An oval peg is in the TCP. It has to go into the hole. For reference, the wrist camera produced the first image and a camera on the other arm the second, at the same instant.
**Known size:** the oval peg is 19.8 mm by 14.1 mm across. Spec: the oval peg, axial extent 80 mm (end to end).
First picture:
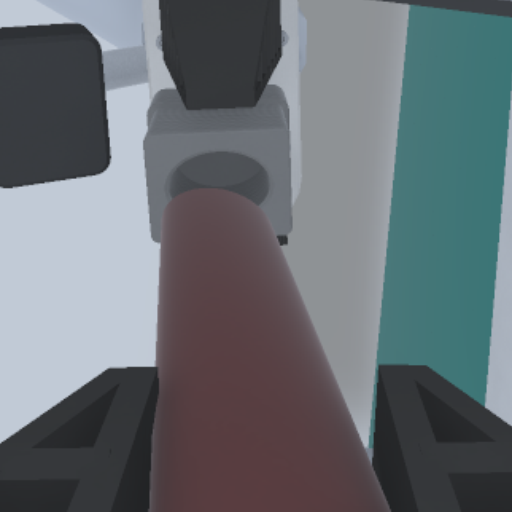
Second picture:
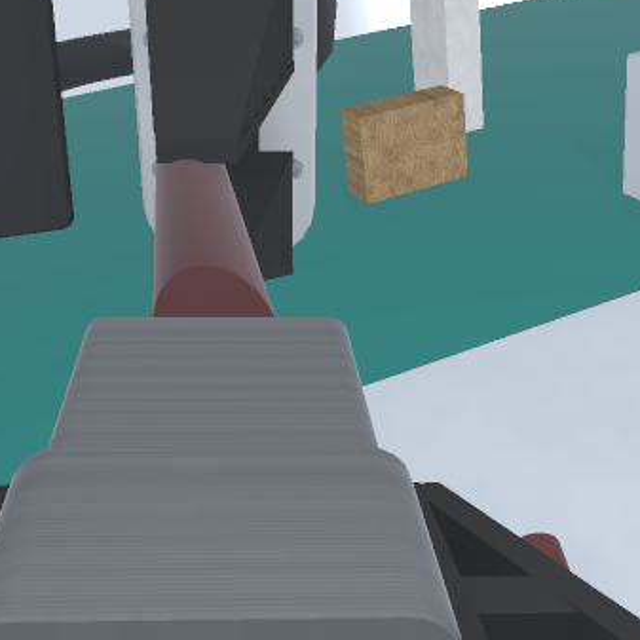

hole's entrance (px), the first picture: [219, 187]
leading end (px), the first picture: [218, 229]
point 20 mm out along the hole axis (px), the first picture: [218, 229]
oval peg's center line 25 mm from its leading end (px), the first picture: [230, 292]
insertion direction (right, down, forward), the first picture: [-0.11, -0.27, 0.96]
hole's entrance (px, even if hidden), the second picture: [217, 452]
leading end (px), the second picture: [219, 342]
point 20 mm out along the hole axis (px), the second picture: [219, 342]
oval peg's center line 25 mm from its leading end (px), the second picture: [207, 267]
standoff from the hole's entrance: 20.0 mm
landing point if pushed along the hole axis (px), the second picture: [216, 453]
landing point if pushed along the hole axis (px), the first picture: [220, 187]

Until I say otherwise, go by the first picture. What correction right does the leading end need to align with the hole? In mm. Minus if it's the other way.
0.0

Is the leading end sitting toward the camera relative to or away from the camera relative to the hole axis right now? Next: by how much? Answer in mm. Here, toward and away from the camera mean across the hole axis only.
0.0 mm

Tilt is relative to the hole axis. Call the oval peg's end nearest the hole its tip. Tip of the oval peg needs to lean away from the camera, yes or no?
No

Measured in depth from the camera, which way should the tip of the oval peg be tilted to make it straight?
Toward the camera

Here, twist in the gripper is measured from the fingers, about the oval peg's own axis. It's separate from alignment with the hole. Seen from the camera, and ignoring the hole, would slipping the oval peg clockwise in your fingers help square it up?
No

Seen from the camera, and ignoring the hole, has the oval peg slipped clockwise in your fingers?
Yes

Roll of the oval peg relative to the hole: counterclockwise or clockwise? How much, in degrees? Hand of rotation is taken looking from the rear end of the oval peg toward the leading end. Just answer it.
24° clockwise

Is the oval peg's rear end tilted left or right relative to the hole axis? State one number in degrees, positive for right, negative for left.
4

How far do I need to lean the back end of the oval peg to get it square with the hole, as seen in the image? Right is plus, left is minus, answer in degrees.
-4°
